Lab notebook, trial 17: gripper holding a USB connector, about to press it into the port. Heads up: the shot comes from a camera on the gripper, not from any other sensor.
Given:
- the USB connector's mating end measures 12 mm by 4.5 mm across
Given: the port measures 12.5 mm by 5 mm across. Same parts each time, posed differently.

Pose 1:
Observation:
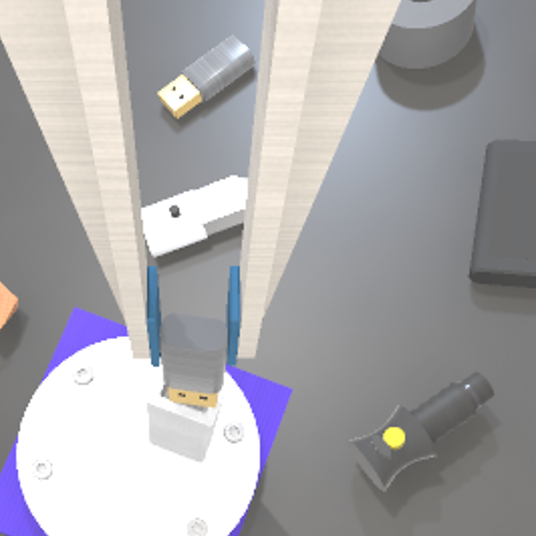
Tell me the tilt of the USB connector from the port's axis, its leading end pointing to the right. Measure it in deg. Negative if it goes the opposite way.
3.1
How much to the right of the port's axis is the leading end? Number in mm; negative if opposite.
2
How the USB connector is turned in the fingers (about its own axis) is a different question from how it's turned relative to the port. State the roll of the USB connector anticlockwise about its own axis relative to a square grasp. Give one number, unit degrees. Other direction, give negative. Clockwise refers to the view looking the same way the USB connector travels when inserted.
-9.0
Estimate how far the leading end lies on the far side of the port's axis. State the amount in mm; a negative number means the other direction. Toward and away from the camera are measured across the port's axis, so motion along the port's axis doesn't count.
0
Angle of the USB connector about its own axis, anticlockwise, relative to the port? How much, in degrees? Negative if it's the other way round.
12.0
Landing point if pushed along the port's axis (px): (193, 398)

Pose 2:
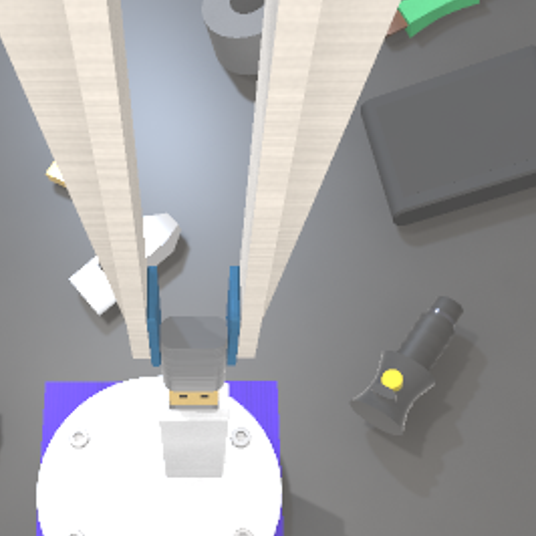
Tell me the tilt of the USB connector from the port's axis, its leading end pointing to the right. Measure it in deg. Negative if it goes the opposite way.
0.0
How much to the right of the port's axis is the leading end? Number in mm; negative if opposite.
0
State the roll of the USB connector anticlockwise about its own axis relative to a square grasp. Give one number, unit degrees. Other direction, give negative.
0.0
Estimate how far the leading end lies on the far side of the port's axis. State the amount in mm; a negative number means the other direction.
0
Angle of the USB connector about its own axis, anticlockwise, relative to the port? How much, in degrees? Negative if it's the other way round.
0.0
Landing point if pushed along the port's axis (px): (193, 400)

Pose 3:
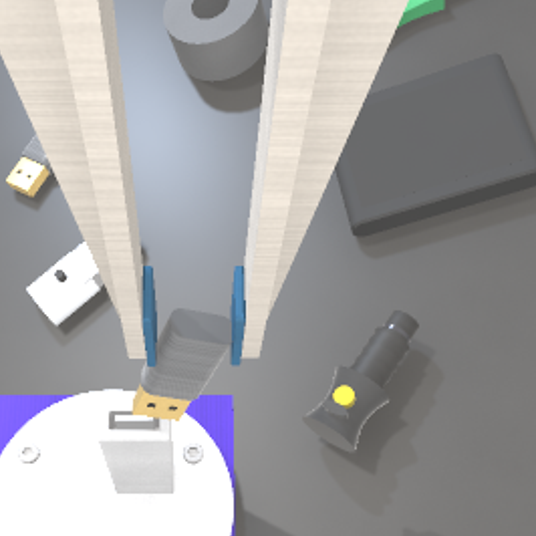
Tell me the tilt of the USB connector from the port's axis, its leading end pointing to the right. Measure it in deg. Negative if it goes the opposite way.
-20.0
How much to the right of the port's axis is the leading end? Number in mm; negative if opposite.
6
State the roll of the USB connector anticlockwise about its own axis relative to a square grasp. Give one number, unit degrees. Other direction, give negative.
1.7
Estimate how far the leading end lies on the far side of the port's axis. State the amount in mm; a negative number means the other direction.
1
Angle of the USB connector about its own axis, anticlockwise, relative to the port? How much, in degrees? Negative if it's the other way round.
0.2
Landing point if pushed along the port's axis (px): (156, 413)

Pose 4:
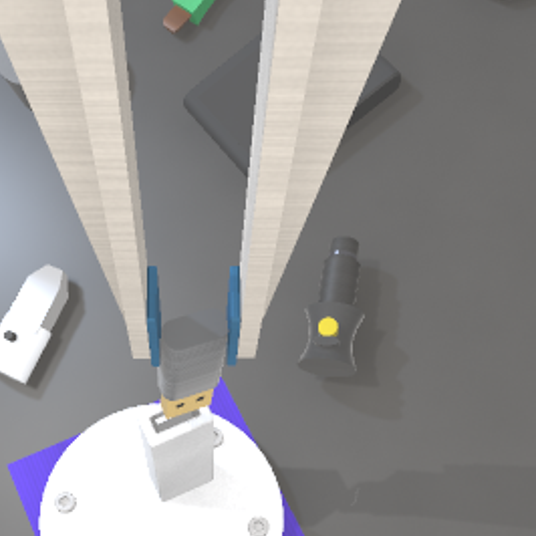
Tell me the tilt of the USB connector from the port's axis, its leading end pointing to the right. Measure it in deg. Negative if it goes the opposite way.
-5.2
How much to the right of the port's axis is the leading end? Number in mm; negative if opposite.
3
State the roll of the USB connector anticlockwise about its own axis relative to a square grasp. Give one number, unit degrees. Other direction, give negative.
21.7
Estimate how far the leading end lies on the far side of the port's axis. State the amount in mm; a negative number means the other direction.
0
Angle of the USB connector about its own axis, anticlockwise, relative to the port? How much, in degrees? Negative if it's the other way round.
-3.0
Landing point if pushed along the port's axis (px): (186, 415)

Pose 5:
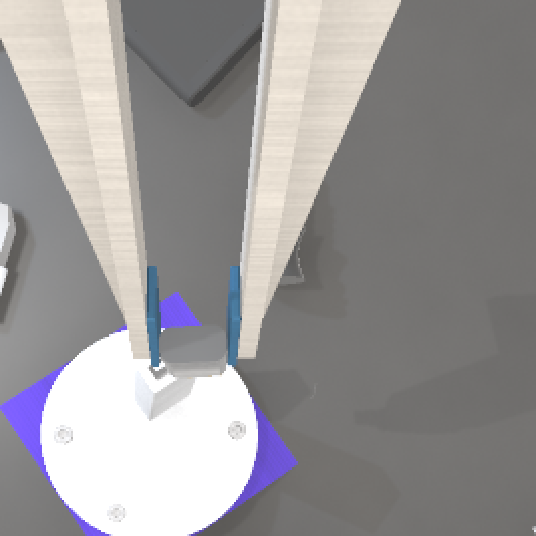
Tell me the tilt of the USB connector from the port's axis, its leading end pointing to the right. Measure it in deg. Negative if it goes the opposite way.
7.2
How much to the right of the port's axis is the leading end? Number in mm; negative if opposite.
5
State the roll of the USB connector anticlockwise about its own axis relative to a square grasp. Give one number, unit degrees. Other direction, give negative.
2.5
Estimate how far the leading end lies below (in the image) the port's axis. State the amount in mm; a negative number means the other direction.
9
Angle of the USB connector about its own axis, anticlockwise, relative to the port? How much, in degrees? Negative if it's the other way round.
-32.0
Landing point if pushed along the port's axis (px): (188, 392)

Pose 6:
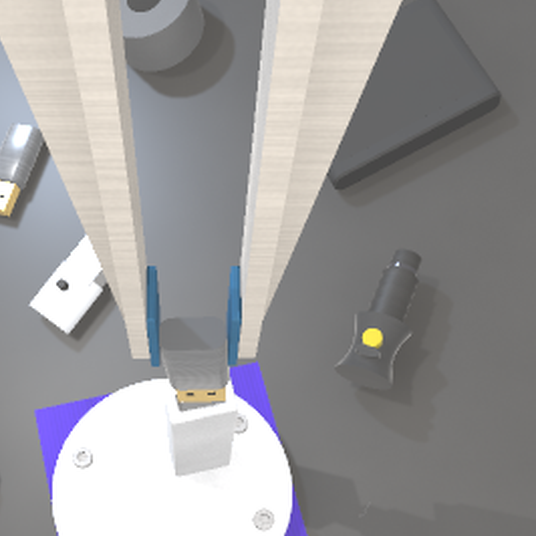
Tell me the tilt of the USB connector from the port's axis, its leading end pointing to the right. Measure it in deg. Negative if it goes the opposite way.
4.1
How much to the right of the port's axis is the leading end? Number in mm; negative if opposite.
0
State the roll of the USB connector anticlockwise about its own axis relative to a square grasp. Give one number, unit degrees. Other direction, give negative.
0.0
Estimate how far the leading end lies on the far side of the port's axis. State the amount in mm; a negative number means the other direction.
-1
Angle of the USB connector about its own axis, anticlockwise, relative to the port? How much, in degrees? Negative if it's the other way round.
-13.1
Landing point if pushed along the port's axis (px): (201, 403)

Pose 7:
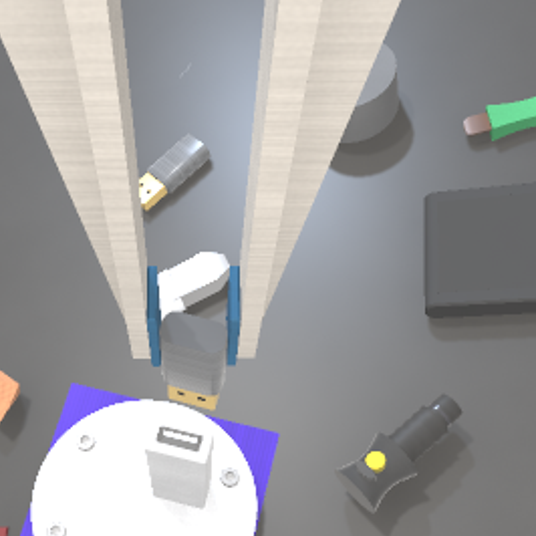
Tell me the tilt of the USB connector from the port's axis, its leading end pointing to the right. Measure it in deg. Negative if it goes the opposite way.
0.0
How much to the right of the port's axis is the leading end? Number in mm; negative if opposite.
4
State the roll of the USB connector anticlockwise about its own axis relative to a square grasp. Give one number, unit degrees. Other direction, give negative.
-16.4
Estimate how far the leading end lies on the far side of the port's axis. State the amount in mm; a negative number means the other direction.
2
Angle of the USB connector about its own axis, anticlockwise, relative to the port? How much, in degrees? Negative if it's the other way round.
-1.6
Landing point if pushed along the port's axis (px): (193, 430)

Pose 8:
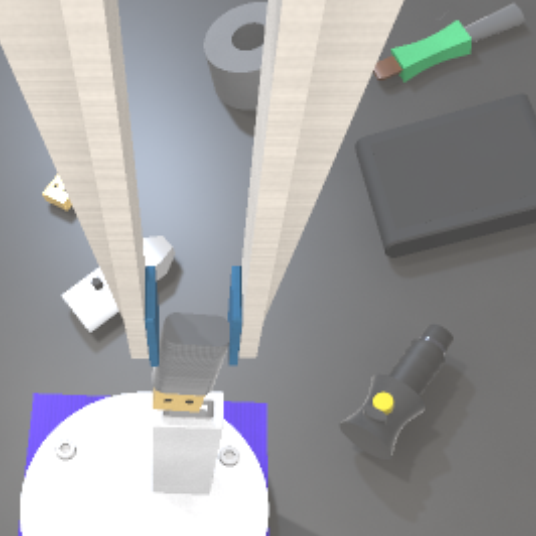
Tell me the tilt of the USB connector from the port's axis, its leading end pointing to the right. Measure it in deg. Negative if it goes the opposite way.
-5.7
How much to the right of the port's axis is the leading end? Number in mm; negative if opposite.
-3
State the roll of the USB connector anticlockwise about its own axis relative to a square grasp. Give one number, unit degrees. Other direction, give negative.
0.1
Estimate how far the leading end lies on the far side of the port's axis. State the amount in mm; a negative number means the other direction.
0
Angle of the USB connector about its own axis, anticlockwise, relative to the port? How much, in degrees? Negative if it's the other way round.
1.5
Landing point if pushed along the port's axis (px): (175, 407)
